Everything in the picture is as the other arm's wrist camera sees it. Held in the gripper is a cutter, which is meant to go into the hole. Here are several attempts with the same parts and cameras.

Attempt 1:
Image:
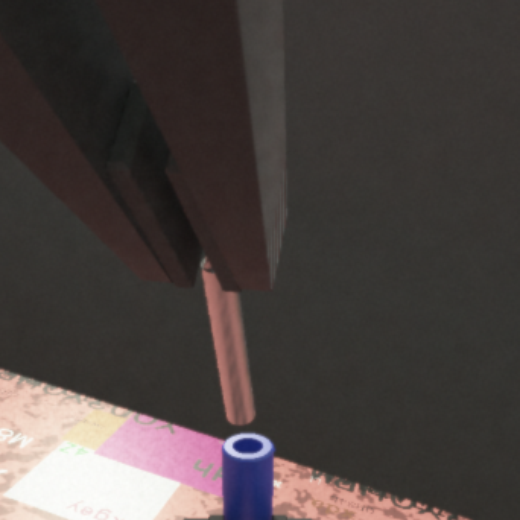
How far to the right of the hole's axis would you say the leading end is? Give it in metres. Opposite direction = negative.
-0.0009
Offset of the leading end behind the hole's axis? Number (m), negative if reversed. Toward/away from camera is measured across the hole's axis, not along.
-0.0035
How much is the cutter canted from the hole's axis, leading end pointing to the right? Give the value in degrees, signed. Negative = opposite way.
5.5
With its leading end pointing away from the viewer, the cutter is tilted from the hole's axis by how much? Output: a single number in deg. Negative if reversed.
19.3
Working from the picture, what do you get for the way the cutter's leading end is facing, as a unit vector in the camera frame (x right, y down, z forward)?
[0.09, 0.71, 0.70]
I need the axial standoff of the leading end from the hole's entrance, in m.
0.0069 m

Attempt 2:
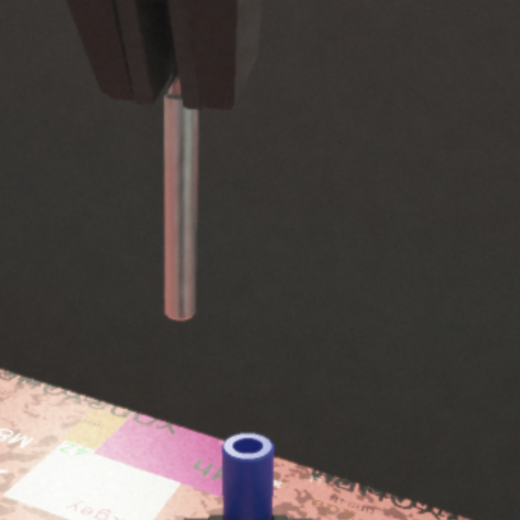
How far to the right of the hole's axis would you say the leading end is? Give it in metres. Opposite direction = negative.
-0.0089
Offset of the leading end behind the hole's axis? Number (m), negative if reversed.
-0.0049
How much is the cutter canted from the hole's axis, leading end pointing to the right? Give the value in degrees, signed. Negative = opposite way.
-2.6
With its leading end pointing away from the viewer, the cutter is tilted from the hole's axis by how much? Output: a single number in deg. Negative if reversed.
2.3
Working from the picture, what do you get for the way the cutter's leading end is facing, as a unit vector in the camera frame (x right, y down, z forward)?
[-0.05, 0.89, 0.46]
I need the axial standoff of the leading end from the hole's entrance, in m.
0.0227 m

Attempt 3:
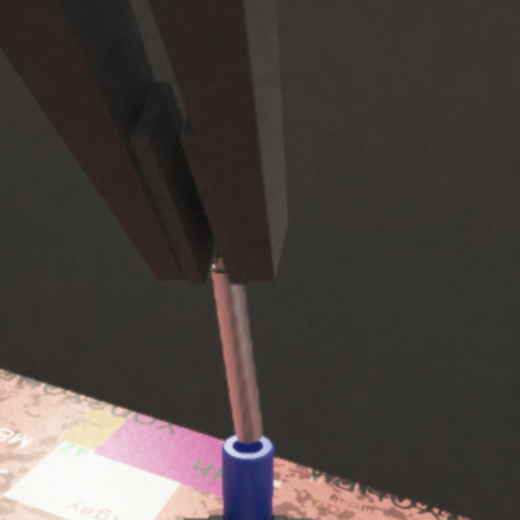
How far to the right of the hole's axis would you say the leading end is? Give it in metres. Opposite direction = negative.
0.0003
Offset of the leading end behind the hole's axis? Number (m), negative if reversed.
-0.0010
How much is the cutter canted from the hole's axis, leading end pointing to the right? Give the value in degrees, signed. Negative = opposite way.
6.5
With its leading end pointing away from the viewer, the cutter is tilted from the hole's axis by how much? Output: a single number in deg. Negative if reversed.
5.1
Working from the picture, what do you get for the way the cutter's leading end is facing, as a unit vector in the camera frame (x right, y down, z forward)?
[0.11, 0.86, 0.50]
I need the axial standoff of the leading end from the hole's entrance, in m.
0.0021 m

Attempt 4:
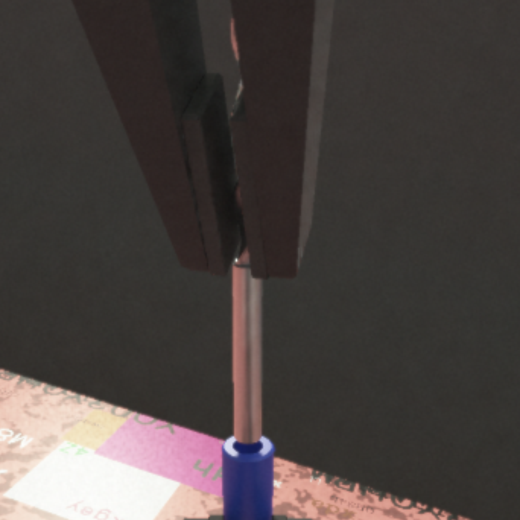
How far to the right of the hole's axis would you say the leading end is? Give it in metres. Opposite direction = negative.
0.0000
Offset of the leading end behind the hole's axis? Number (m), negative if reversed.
0.0000
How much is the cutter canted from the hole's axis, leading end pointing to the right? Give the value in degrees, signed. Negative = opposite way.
0.0
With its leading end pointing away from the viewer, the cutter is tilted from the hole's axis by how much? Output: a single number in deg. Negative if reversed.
0.0
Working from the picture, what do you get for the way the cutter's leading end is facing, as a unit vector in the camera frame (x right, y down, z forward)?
[0.00, 0.90, 0.43]
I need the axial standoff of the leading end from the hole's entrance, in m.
0.0012 m

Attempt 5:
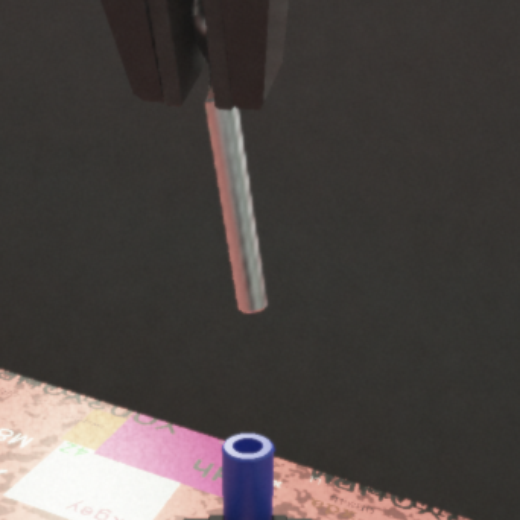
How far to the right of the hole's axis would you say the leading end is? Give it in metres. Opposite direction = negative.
0.0008
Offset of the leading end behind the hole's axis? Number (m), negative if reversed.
-0.0012
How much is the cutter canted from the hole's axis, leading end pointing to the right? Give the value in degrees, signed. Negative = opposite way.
8.6
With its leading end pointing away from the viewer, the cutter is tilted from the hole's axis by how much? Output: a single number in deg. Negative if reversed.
-2.7
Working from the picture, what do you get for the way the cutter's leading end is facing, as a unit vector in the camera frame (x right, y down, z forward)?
[0.15, 0.91, 0.38]
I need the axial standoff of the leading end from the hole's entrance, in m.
0.0220 m

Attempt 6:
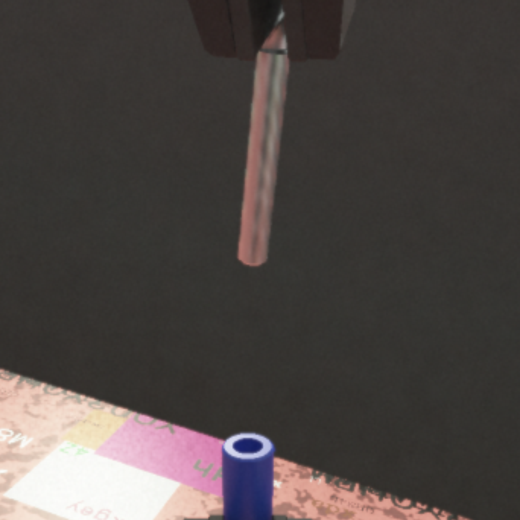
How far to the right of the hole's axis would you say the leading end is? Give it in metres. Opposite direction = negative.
0.0006
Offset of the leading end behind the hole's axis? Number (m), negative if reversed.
0.0028
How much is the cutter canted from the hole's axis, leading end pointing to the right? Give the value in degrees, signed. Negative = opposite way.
-5.3
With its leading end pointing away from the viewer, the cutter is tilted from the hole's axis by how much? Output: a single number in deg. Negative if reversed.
6.6
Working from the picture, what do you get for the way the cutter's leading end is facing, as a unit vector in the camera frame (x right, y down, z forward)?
[-0.09, 0.84, 0.53]
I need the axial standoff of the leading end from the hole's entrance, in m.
0.0274 m

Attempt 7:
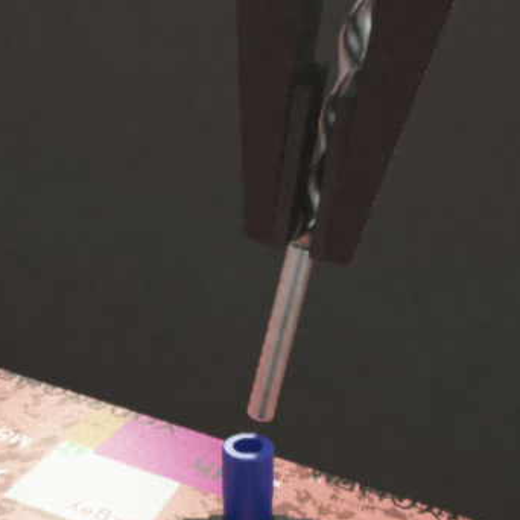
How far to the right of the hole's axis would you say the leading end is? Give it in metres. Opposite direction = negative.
0.0017
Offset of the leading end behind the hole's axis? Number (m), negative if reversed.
0.0054
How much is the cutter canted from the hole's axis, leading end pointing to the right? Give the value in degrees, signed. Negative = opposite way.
-12.7
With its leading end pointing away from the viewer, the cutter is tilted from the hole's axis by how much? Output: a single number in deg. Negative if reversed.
-5.8
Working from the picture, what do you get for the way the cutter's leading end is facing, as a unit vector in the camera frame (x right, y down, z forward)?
[-0.22, 0.92, 0.33]
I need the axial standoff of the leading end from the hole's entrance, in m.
0.0019 m

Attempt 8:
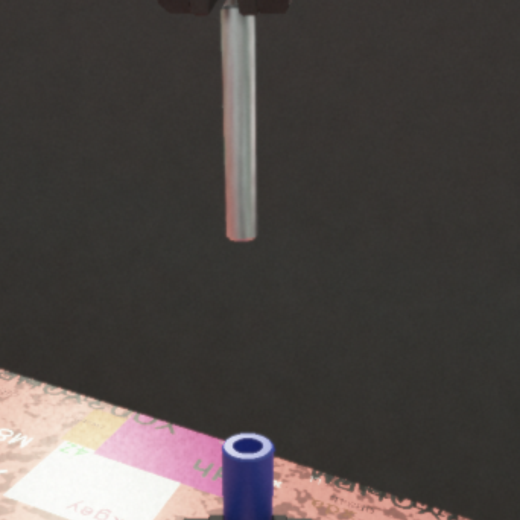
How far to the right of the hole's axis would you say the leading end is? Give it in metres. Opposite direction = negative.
-0.0007
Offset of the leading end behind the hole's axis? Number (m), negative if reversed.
-0.0011
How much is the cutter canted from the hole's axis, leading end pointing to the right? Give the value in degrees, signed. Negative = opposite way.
1.0
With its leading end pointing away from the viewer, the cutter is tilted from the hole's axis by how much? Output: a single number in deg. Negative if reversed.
-5.1
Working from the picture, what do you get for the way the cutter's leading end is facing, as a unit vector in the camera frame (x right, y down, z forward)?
[0.02, 0.94, 0.35]
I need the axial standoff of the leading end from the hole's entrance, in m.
0.0315 m
